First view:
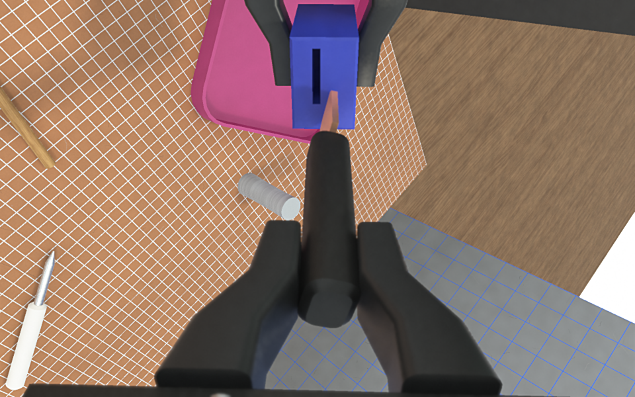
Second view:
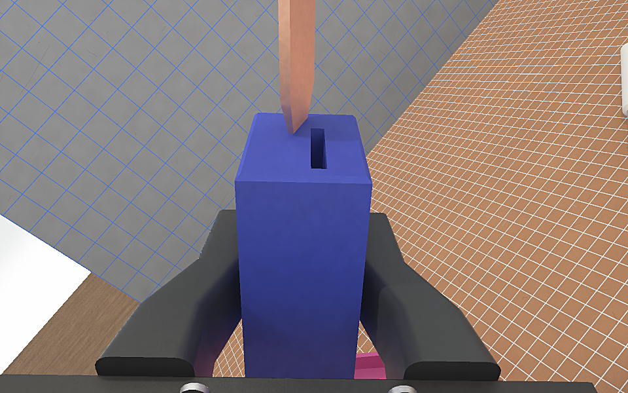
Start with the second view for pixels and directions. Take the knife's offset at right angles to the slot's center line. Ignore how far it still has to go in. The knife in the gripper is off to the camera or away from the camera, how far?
Away from the camera, 12 mm.
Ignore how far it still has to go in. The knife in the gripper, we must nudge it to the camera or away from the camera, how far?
To the camera, 12 mm.
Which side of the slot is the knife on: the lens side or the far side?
the far side
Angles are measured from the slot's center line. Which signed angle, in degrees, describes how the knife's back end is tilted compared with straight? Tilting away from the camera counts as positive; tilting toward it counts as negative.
+3°
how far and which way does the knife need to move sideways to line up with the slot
4 mm right
